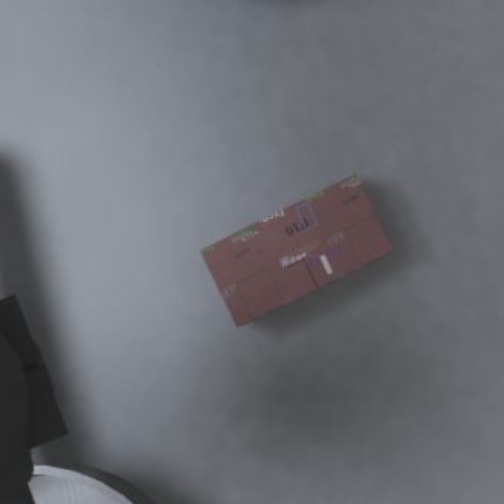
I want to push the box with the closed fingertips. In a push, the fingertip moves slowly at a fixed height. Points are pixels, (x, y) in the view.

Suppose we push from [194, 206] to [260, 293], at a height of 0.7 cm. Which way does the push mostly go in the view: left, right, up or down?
down

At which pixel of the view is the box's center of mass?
[299, 251]

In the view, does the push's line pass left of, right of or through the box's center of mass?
Left of it

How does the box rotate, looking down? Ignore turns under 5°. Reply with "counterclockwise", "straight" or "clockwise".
counterclockwise
